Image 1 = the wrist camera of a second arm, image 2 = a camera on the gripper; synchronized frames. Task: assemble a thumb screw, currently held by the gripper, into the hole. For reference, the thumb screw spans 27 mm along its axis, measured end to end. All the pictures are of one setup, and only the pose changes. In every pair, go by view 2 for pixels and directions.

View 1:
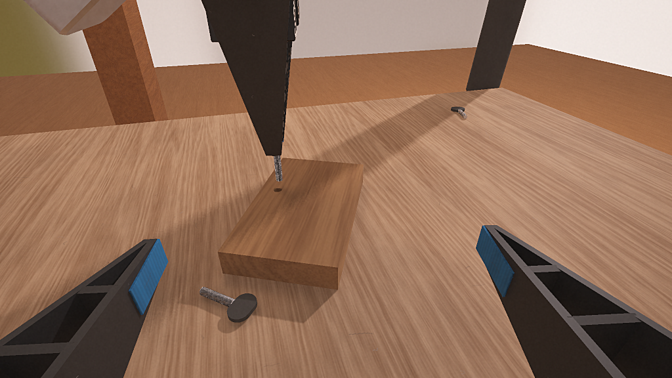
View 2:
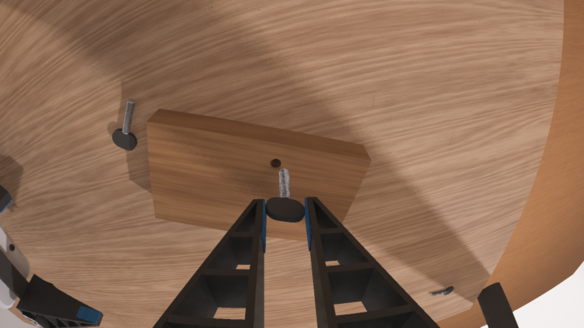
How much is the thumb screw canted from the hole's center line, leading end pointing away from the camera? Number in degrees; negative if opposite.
0
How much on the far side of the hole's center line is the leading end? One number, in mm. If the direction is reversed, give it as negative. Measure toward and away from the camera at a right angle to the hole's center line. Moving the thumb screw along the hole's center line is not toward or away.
1
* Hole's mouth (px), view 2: (275, 163)

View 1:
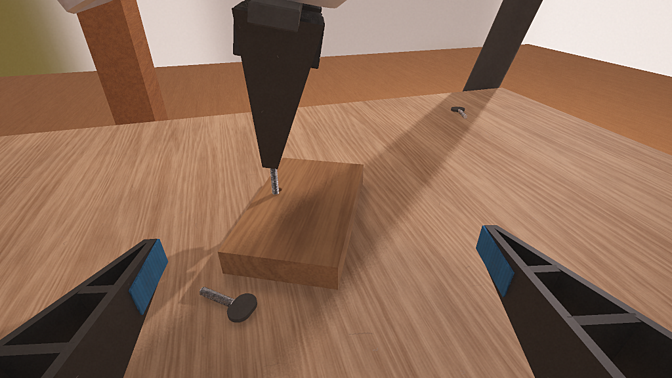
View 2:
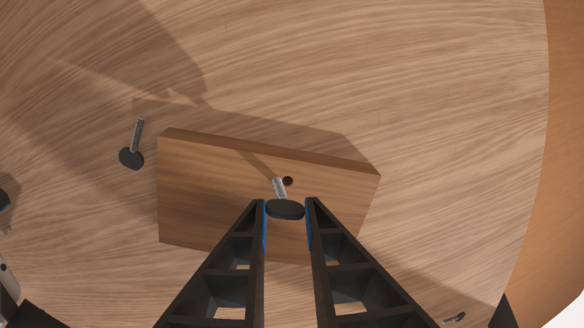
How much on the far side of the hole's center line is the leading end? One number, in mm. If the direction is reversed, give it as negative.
-1
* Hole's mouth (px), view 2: (287, 181)
